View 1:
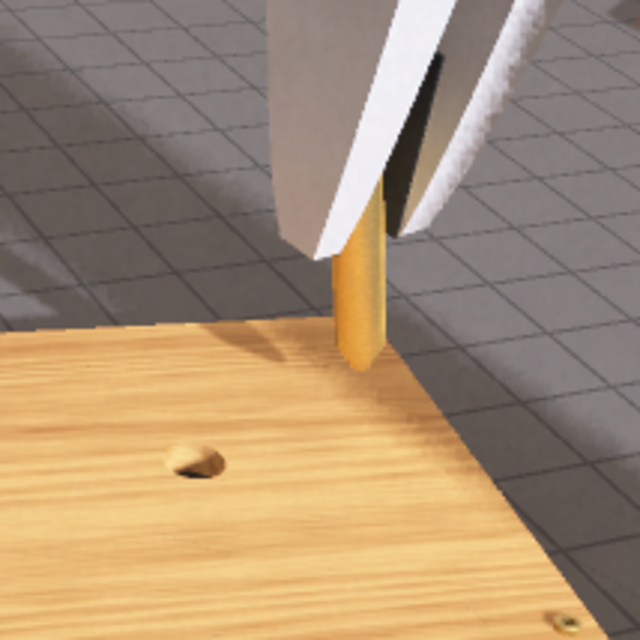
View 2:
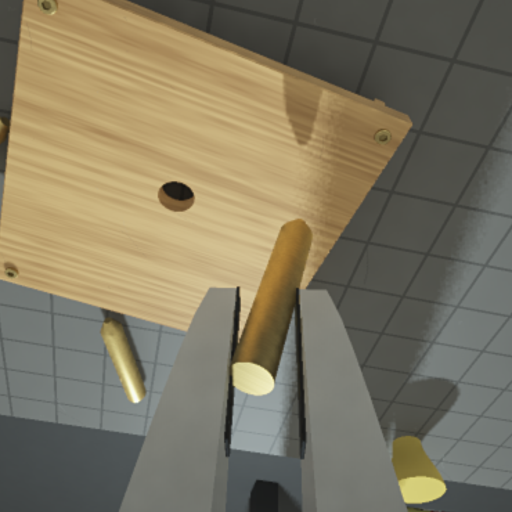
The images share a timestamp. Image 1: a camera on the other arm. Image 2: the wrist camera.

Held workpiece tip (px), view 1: (361, 365)
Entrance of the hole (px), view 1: (194, 461)
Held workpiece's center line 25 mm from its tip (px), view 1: (357, 241)
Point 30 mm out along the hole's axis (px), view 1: (218, 301)
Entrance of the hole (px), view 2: (176, 196)
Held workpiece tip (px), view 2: (299, 223)
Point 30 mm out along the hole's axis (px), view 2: (153, 272)
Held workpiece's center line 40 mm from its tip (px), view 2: (263, 338)
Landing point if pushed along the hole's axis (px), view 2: (298, 202)
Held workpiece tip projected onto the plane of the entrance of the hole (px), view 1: (351, 411)
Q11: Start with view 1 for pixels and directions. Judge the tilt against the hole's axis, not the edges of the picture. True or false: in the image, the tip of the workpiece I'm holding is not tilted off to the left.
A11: True
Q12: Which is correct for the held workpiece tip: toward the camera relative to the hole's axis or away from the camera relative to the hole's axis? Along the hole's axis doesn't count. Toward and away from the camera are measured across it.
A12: Away
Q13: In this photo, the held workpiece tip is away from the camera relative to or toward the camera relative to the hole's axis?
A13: Away
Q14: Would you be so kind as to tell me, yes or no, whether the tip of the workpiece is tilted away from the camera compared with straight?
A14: Yes
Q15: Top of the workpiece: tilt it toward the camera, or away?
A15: Away
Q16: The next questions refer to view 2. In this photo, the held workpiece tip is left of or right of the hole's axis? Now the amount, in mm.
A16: Right, 34.0 mm
